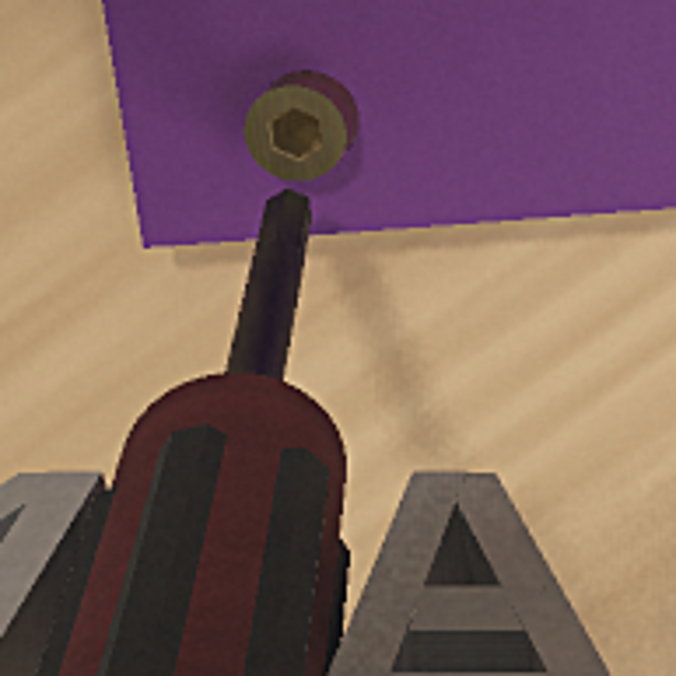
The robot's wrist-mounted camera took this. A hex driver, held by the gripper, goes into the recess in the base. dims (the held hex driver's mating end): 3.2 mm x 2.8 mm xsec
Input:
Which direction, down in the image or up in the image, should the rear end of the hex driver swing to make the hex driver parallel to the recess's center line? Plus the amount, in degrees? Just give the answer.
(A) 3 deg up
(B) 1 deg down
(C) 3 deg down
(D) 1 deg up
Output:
A

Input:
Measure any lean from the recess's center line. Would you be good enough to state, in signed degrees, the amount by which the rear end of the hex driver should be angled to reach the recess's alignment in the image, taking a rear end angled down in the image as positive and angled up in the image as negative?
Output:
-3°

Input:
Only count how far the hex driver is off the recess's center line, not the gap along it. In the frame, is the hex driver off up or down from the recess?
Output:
down

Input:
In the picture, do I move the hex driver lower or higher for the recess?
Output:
Move it higher in the picture.

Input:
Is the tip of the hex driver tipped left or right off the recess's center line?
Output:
left

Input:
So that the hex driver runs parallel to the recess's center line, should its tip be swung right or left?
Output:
right

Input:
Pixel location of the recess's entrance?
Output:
[295, 133]

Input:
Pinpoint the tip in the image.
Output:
[289, 209]

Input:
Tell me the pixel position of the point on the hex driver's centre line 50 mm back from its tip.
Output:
[211, 582]

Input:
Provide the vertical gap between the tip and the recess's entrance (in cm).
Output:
0.29 cm

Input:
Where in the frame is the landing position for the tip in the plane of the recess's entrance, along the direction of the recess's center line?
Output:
[299, 195]

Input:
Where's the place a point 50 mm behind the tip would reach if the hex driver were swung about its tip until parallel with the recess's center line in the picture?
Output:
[20, 552]
